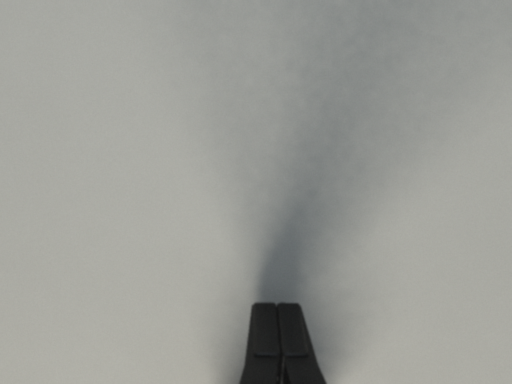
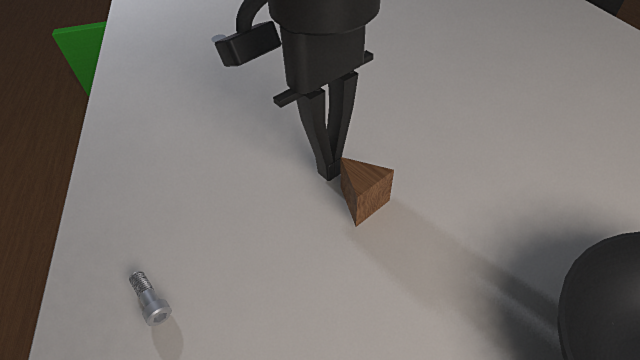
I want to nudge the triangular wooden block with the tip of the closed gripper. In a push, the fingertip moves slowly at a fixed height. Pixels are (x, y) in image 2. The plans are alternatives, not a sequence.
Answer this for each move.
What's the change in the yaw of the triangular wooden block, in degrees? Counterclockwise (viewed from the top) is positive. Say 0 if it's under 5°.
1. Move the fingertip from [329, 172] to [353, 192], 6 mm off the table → 0
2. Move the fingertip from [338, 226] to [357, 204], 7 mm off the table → 26
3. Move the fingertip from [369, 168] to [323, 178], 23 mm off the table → 30
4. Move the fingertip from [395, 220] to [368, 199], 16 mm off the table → 0
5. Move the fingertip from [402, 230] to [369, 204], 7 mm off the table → 0
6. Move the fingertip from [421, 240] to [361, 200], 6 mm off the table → 0
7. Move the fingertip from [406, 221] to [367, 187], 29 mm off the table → 0
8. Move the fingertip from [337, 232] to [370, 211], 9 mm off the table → 51
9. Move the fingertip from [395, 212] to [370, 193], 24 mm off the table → 0
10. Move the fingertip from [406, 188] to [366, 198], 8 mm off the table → -29
